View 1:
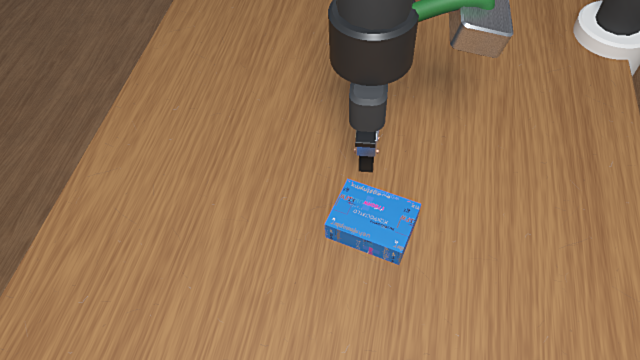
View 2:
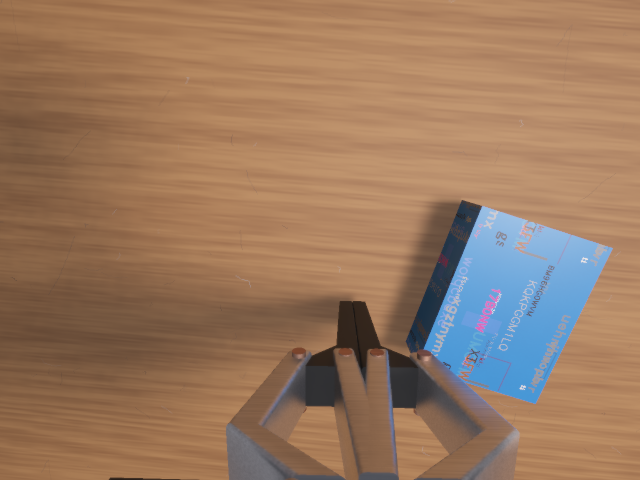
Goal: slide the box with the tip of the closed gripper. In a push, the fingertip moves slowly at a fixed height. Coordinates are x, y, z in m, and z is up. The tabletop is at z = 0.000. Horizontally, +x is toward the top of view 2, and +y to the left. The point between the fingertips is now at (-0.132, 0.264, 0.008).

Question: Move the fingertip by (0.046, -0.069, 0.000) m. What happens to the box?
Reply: It slides, and turns clockwise by about 30° (seen from above).
